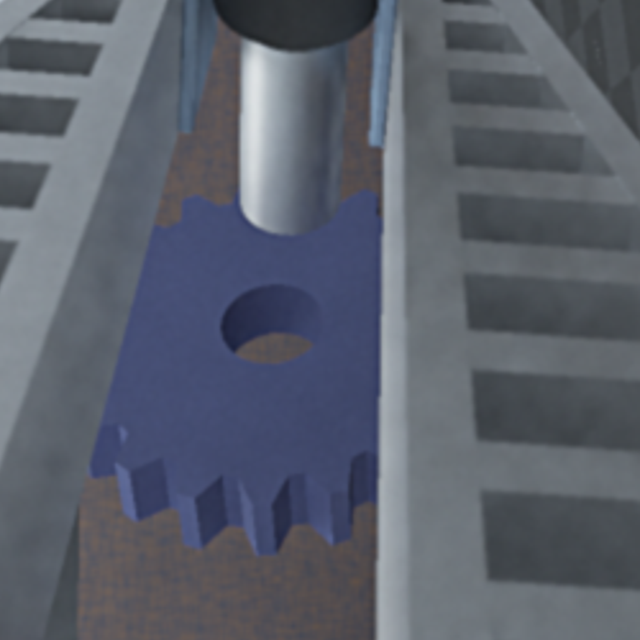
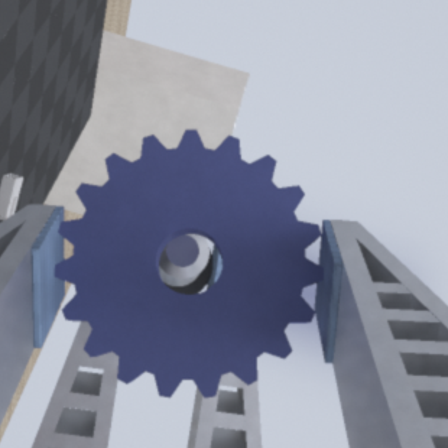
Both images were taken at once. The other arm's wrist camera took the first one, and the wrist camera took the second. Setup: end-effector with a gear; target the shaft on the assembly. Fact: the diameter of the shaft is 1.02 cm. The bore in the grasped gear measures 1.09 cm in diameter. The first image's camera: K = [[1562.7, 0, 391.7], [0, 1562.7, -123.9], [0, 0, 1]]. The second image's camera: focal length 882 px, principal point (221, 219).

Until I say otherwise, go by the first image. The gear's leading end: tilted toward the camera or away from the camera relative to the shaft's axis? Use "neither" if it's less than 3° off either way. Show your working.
Leading end at (272, 322)
10 mm back along its center line: (278, 387)
If it were straight, that would be at (270, 387)
The difference has a component of 1.0 px toward the camera
At about 7.47 px/mm, that's 1.0 / 7.47 = 0.1 mm
Its rear end leans asin(0.1 / 10) = 1° that way, so its leading end points away from the camera
Answer: neither

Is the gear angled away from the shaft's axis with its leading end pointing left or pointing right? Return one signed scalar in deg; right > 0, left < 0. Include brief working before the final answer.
Leading end at (272, 322)
10 mm back along its center line: (278, 387)
If it were straight, that would be at (270, 387)
The difference has a component of 7.2 px right
At about 9.26 px/mm, that's 7.2 / 9.26 = 0.8 mm
Its rear end leans asin(0.8 / 10) = 5° that way, so its leading end points left
Answer: -5

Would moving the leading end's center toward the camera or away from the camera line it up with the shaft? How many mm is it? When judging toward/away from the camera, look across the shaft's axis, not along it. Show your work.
Leading end at (272, 322), shaft at (290, 213)
Gap along the axis ≈ 12.2 mm
Pushed straight on, it lands at (274, 238)
Its miss has a component of 25.5 px toward the camera
Scale that way ≈ 7.09 px/mm
Offset = 25.5 / 7.09 = 3.6 mm
Answer: 3.6 mm away
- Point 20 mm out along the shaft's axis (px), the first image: (286, 346)
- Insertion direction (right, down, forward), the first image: [0.06, -0.85, -0.53]
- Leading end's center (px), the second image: (190, 265)
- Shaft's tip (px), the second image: (182, 250)
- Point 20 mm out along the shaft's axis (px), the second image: (188, 238)
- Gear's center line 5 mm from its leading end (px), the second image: (189, 262)
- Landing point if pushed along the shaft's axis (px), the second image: (187, 271)

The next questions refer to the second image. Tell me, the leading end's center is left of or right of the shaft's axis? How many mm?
0.8 mm right
